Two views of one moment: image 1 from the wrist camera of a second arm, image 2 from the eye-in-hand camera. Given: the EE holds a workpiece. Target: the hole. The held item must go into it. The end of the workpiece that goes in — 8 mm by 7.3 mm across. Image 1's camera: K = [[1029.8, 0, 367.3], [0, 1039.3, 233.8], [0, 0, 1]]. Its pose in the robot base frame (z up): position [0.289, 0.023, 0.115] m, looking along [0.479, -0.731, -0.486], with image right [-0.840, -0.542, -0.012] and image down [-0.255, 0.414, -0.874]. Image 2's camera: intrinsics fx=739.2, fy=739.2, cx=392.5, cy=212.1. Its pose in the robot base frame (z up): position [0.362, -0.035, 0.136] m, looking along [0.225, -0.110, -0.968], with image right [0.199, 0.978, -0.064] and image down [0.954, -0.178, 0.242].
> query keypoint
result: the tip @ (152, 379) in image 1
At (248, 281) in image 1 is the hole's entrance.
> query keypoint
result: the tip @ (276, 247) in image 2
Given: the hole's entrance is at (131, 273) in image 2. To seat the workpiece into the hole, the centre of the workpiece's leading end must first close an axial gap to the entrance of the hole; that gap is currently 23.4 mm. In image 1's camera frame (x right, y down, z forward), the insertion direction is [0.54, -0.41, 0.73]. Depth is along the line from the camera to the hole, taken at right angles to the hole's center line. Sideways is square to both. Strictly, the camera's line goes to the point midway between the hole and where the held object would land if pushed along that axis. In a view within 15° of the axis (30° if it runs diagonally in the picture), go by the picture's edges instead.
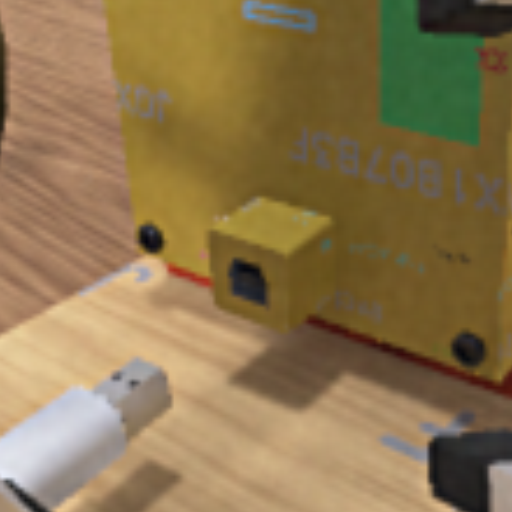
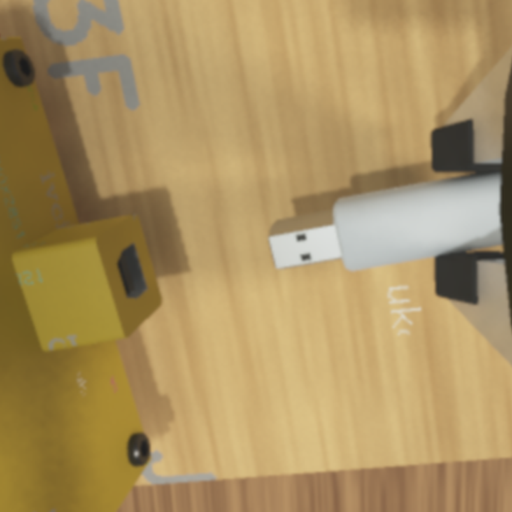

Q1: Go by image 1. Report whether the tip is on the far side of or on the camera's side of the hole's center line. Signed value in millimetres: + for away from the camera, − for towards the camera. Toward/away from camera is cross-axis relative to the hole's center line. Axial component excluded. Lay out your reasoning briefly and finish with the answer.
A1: Image 1: tip at (152, 379), hole at (248, 281)
Image 2: tip at (276, 247), hole at (131, 273)
Let g be the gap along the axis, d the offset away from image 1's camera, and s the offset downward in image 1
s ≈ 3.8 mm
In image 1 it looks 21.7 mm out along the axis: 0.76 g + 0.64 d - 0.01 s = 21.7
In image 2 it looks 0.0 mm across the axis (down is positive): 0.53 d - 0.85 s = 0.0
Solving: g = 23.5 mm, d = 6.1 mm
Answer: 6.1
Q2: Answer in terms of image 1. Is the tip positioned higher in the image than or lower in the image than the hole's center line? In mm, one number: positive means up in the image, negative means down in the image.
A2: -3.8
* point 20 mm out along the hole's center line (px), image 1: (170, 337)
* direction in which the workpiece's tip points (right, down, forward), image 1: [0.54, -0.41, 0.73]
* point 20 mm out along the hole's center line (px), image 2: (244, 252)
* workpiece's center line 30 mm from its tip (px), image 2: (444, 216)
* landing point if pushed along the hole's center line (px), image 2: (150, 269)
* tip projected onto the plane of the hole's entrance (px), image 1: (243, 311)
